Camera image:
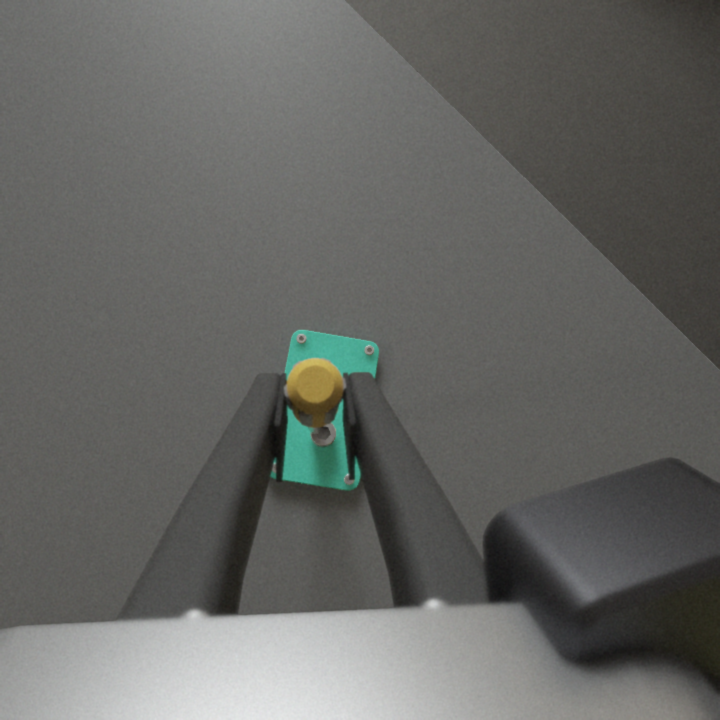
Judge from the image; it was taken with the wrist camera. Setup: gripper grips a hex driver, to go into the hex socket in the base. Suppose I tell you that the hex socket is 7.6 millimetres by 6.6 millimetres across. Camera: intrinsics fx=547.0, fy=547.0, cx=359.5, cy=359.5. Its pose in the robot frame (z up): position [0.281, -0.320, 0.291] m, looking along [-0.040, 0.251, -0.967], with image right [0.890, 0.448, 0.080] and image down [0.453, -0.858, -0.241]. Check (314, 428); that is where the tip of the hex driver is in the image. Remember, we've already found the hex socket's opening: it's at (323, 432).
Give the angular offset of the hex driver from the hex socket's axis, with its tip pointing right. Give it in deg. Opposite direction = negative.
0

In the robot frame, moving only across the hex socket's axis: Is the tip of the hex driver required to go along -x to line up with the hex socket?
no

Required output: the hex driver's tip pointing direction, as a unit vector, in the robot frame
[0.00, 0.00, -1.00]

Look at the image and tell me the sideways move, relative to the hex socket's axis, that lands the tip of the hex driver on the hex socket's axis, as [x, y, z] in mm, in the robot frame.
[4.8, 0.0, 0.0]

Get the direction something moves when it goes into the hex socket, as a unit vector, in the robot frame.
[0.00, 0.00, -1.00]

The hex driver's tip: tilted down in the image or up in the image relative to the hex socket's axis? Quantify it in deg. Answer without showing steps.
0 degrees

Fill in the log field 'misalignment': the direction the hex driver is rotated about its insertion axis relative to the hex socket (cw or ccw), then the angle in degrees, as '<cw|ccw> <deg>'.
ccw 10

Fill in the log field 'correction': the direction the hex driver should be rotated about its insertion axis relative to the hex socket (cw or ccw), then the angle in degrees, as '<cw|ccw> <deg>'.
cw 10

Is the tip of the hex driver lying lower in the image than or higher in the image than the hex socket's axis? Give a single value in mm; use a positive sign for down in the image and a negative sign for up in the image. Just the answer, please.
-2.1

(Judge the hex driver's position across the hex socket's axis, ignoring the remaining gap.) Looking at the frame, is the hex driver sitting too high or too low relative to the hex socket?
Too high
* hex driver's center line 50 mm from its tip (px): (314, 413)
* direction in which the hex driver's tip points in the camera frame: [-0.08, 0.25, 0.97]
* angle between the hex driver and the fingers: 35 degrees
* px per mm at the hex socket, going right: 2.0

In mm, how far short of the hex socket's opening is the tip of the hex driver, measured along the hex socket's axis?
Unclear from nearly end-on: probably 0 to 9 mm. A look from the side would settle it.
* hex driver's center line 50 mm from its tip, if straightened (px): (314, 413)
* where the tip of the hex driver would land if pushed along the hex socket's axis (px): (314, 428)
